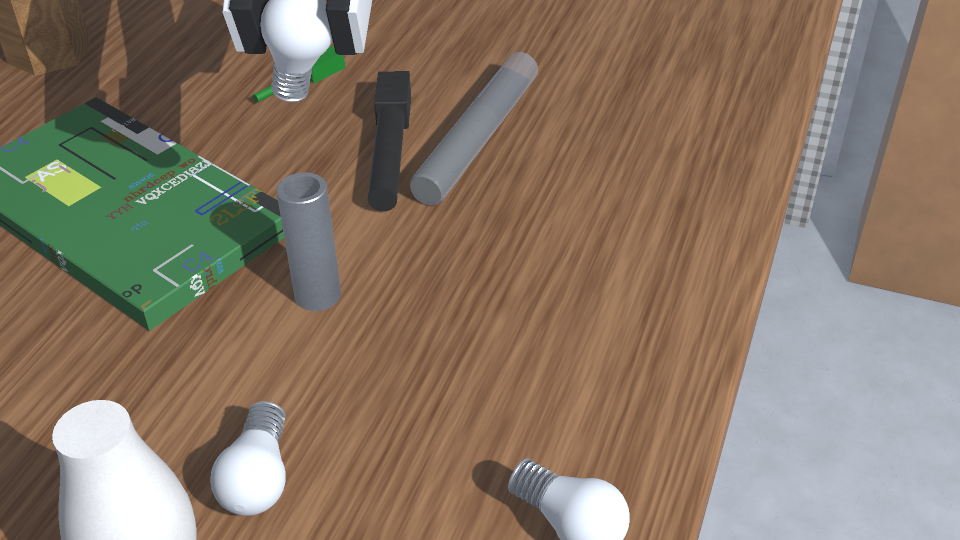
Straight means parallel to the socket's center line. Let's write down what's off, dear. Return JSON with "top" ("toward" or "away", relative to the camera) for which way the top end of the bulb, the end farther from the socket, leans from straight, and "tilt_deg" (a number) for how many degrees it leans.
{"top": "toward", "tilt_deg": 9}

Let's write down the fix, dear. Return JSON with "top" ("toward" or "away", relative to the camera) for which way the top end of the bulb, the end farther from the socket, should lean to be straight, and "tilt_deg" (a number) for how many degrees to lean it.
{"top": "away", "tilt_deg": 9}

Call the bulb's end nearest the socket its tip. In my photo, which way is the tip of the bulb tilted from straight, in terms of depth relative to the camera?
Away from the camera

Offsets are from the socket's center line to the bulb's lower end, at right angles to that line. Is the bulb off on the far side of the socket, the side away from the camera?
Yes

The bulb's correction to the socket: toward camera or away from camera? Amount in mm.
Toward camera, 3.8 mm.

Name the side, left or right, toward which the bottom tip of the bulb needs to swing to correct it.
right

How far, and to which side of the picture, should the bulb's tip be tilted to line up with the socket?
12° to the right

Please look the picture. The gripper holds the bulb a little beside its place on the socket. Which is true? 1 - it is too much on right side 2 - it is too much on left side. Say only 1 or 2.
1

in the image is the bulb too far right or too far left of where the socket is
too far right

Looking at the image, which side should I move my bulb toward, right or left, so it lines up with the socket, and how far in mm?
Left, 0.9 mm
